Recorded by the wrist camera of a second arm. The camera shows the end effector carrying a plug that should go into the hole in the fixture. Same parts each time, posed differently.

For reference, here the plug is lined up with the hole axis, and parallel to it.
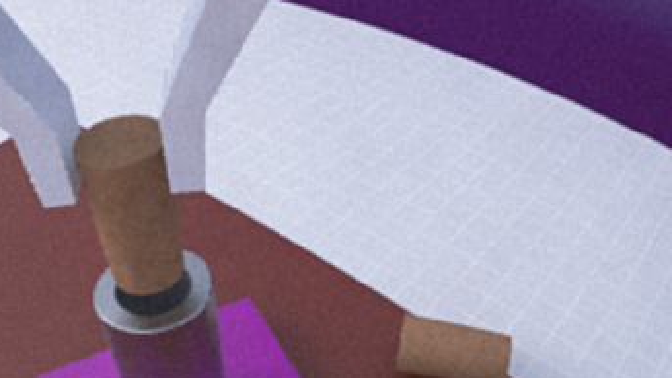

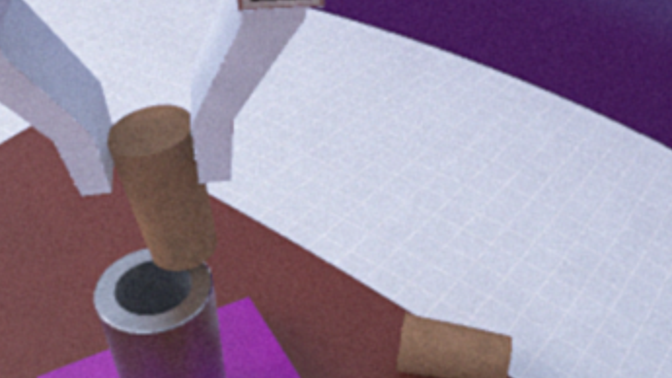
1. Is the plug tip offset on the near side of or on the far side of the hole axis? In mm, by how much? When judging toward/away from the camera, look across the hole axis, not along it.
far side, 13.8 mm
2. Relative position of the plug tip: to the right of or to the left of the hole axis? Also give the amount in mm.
right, 11.4 mm
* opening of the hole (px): [152, 286]
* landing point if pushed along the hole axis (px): [184, 248]

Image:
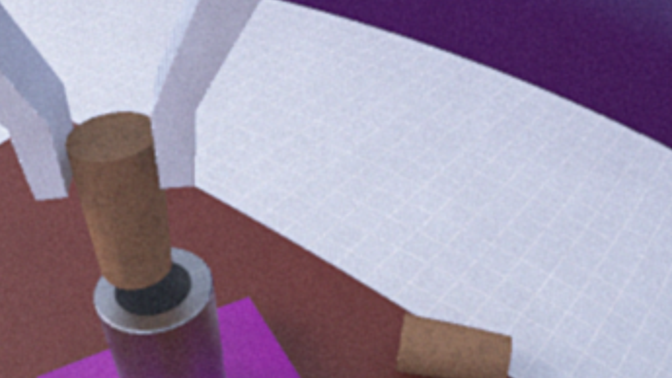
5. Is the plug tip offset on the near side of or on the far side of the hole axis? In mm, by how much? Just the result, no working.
far side, 3.8 mm
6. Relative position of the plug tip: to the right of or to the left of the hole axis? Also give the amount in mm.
left, 3.0 mm
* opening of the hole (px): [152, 286]
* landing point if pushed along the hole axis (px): [140, 280]

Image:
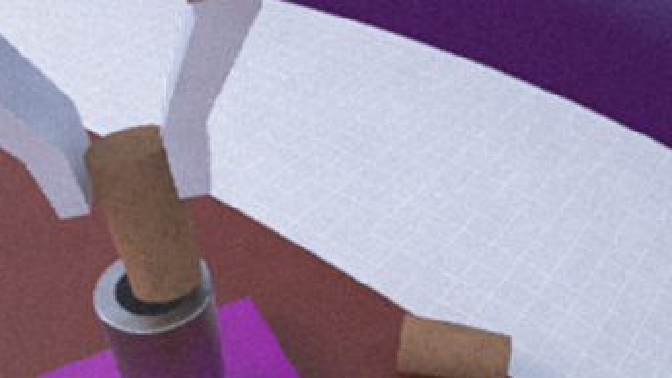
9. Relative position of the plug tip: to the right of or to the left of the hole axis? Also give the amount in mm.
right, 4.5 mm
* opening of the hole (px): [152, 286]
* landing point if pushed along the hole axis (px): [168, 285]
